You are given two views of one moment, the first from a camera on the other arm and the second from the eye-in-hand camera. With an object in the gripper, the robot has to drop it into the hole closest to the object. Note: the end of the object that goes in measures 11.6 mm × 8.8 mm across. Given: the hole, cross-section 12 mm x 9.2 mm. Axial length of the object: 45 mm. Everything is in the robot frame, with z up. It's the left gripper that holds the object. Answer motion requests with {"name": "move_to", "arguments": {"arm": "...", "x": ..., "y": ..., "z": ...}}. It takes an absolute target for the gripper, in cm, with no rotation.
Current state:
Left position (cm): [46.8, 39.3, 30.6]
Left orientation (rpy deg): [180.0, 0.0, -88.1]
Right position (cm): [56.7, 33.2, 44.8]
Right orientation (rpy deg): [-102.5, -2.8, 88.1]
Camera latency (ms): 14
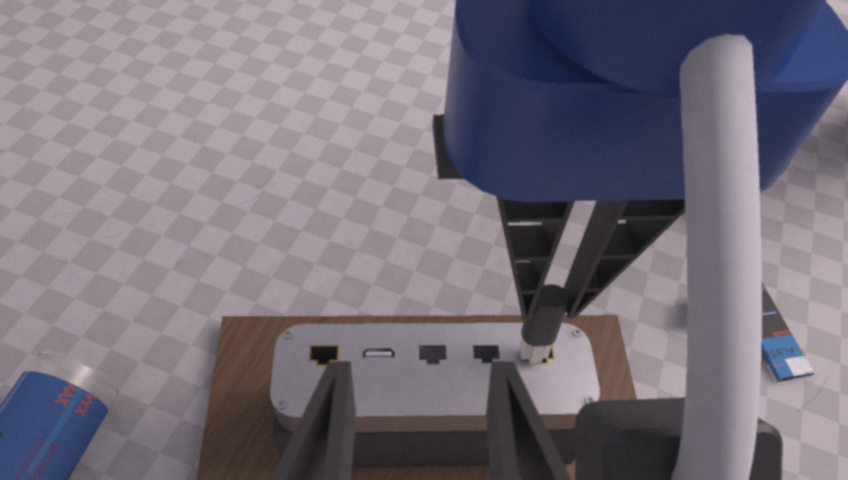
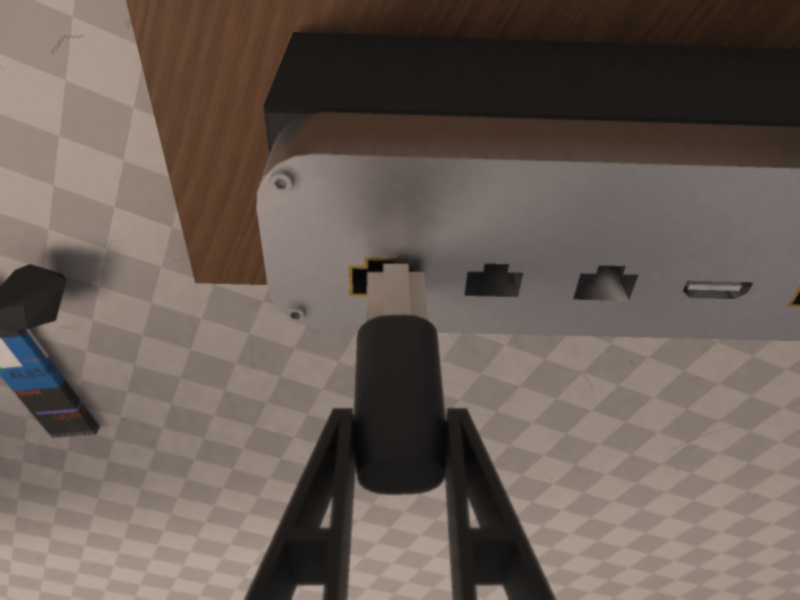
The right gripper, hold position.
{"name": "move_to", "arguments": {"arm": "right", "x": 56.7, "y": 33.2, "z": 44.8}}
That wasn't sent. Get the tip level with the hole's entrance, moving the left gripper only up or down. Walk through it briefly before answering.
Now at [46.8, 39.3, 30.6]
Move by [0.0, 0.0, -0.2]
x: 46.8 + 0.0 = 46.8
y: 39.3 + 0.0 = 39.3
z: 30.6 - 0.2 = 30.4
Answer: {"name": "move_to", "arguments": {"arm": "left", "x": 46.8, "y": 39.3, "z": 30.4}}
